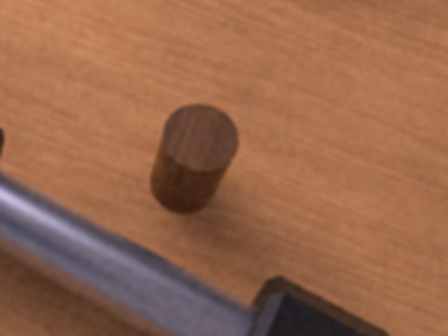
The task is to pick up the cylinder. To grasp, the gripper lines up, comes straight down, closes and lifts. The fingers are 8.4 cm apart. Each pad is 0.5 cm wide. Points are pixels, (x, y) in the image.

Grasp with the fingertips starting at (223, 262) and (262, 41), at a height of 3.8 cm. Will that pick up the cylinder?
No
